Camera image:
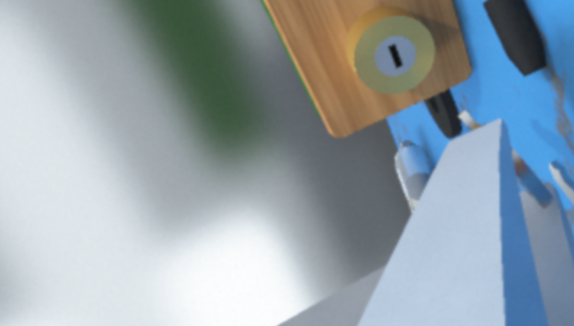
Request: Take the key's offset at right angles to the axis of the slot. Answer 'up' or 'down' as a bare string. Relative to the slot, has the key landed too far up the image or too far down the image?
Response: down
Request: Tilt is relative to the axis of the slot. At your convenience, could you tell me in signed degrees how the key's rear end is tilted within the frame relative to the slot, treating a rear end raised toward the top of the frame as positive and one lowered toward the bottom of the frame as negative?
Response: +5.6°
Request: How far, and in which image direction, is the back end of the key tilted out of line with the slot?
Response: 2.1° to the left
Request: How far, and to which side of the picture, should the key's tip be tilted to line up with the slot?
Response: 2.1° to the left
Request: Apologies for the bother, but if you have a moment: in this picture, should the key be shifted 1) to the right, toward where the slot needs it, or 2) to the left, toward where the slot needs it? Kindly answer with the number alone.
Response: 2
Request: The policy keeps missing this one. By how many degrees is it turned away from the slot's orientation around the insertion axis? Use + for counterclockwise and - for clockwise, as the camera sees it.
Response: 18.4°
